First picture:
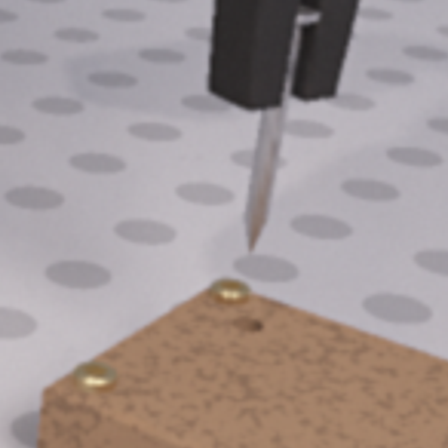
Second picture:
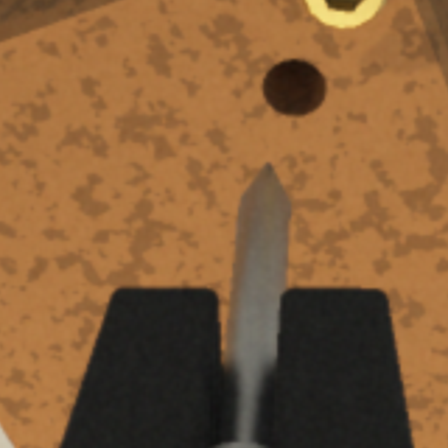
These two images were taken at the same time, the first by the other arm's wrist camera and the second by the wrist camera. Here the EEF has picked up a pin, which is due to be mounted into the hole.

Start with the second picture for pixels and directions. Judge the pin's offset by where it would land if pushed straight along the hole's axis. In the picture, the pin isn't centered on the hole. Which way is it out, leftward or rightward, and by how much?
Leftward, 2 mm
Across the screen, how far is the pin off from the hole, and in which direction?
2 mm to the left
